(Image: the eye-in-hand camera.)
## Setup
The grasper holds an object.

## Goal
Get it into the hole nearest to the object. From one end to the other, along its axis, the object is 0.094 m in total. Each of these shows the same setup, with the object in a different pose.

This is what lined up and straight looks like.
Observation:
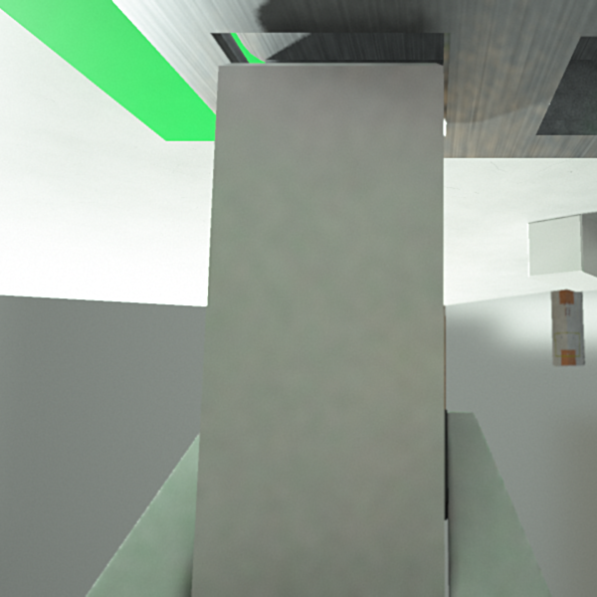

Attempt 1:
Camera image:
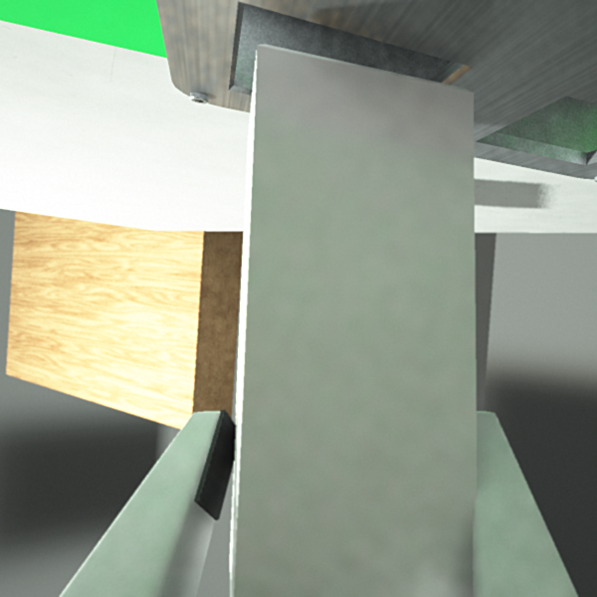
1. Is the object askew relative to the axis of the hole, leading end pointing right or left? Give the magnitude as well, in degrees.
left, 2.5°

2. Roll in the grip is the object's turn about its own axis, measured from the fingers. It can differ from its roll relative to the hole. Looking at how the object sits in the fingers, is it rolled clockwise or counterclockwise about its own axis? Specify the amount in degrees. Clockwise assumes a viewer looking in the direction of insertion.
clockwise, 22.2°

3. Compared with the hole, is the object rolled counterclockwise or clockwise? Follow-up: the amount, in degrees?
counterclockwise, 2.2°

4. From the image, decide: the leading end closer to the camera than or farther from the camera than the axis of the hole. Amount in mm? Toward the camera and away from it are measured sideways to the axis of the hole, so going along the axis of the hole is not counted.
farther, 1 mm
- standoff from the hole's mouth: 6 mm

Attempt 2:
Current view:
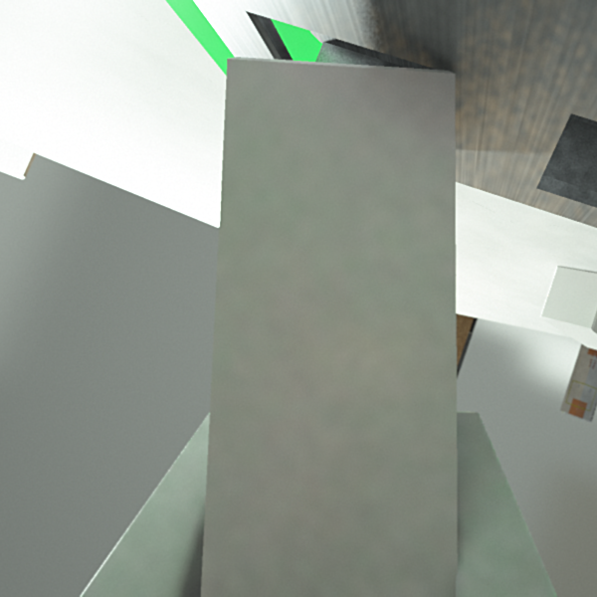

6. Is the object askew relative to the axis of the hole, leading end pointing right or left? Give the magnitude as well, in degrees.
left, 18.4°

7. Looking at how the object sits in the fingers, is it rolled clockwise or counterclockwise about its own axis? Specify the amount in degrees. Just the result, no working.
clockwise, 6.7°

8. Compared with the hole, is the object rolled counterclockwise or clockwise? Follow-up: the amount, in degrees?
clockwise, 9.2°

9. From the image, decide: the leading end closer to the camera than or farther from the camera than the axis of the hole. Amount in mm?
closer, 6 mm
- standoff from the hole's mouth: 7 mm

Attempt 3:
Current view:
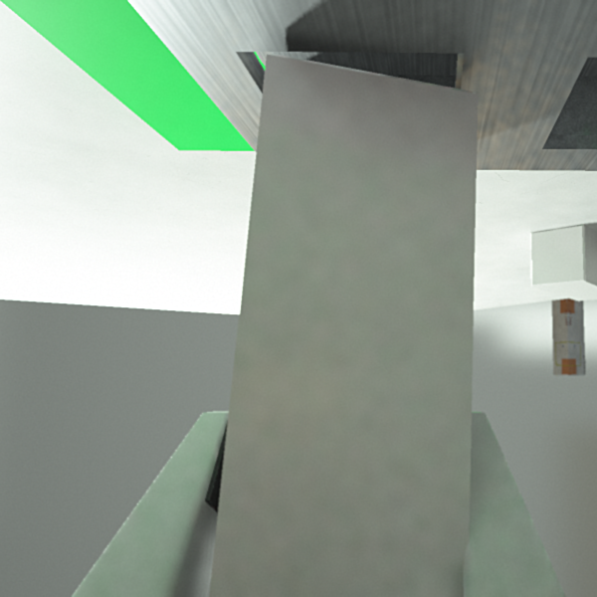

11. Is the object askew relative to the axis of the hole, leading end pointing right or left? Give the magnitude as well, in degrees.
right, 1.9°

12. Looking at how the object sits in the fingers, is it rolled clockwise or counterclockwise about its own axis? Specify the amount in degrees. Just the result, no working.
clockwise, 14.8°

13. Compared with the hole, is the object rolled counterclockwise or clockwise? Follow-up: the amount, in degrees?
clockwise, 14.7°

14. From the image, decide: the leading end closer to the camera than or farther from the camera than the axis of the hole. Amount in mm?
0 mm
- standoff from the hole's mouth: 3 mm

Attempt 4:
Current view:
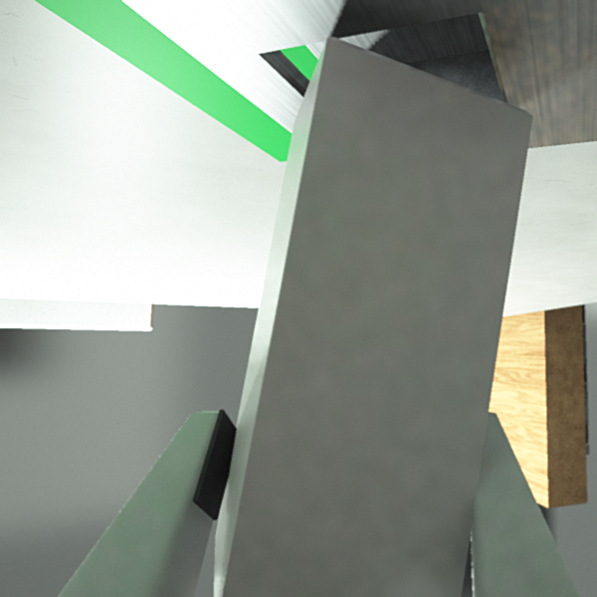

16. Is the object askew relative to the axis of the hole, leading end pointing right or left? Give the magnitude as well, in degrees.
right, 8.8°

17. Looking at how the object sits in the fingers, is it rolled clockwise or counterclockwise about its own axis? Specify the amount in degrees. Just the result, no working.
clockwise, 23.2°

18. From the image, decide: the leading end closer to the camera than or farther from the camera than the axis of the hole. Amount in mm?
0 mm
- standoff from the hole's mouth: 4 mm

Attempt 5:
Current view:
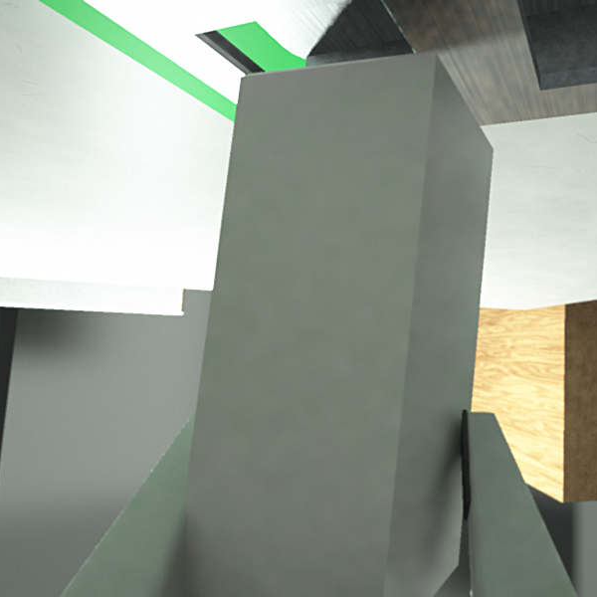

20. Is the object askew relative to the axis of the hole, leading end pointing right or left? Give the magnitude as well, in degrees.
right, 3.1°

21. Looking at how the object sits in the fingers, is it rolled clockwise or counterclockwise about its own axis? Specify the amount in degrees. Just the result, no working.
counterclockwise, 20.1°

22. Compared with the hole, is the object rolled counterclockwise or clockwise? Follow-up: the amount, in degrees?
counterclockwise, 0.9°

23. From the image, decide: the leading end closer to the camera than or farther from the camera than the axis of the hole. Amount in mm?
closer, 10 mm
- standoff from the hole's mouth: 12 mm

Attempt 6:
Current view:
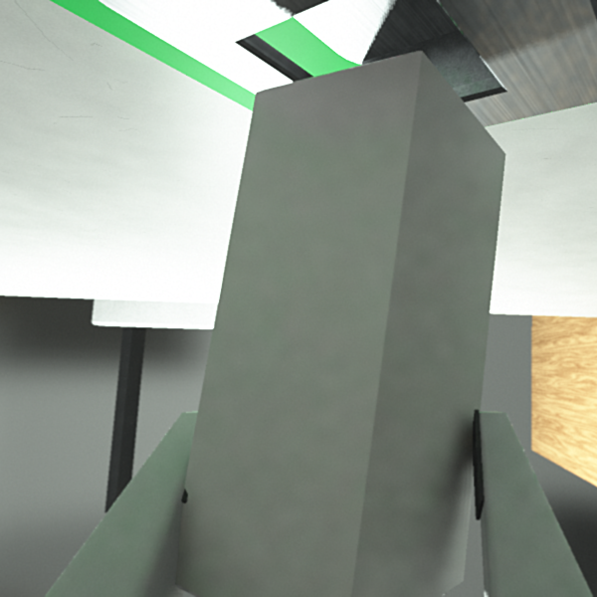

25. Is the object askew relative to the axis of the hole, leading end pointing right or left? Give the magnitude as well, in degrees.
right, 5.3°

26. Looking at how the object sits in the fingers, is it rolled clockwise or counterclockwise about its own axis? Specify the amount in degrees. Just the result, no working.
counterclockwise, 28.5°

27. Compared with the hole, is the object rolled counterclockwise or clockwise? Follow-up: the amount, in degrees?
clockwise, 0.6°

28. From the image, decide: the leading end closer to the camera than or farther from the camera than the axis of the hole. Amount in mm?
farther, 3 mm
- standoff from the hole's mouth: 10 mm
